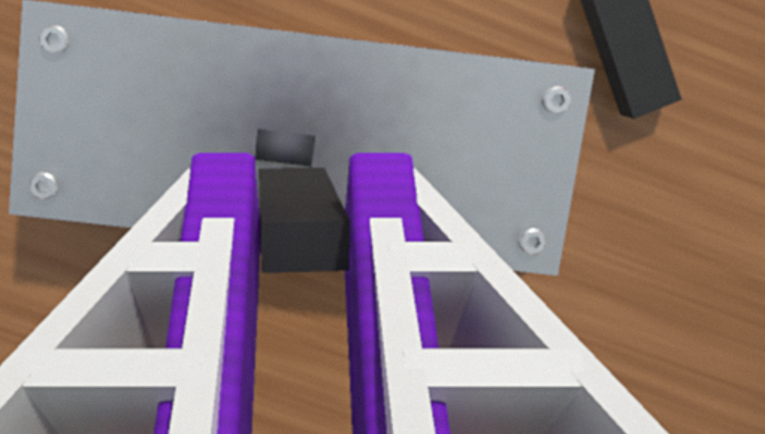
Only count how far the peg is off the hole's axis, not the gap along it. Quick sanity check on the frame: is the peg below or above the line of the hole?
Below
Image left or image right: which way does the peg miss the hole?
Image right
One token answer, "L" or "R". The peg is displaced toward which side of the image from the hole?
R
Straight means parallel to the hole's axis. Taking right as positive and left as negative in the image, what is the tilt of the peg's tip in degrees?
-3°
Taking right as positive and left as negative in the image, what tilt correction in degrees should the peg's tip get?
3°
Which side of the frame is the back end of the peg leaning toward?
Right
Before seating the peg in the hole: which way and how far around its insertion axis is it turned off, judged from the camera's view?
counterclockwise 7°
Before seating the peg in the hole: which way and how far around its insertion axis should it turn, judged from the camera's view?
clockwise 7°
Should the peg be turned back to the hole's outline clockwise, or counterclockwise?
clockwise
